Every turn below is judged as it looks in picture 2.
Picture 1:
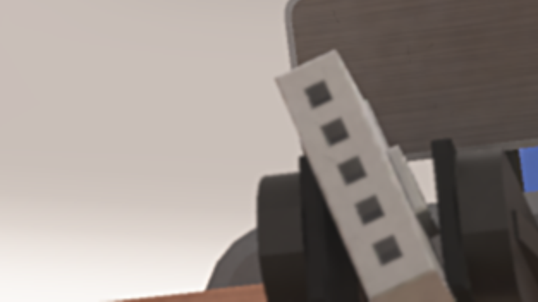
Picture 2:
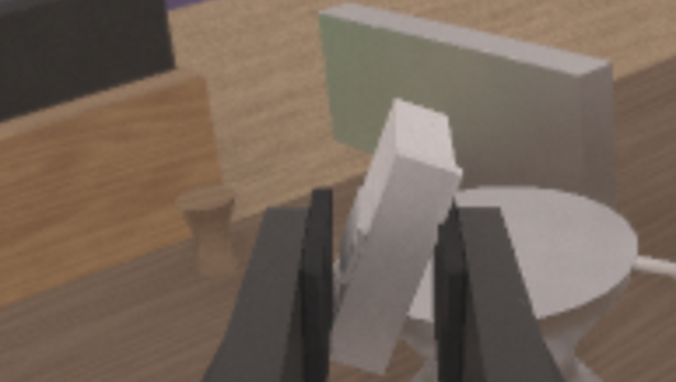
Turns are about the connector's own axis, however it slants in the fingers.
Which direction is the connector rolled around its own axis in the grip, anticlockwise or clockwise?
Clockwise
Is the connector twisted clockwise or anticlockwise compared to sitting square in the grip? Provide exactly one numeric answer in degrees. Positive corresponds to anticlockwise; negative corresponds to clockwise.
-19
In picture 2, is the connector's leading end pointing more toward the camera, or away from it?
Away
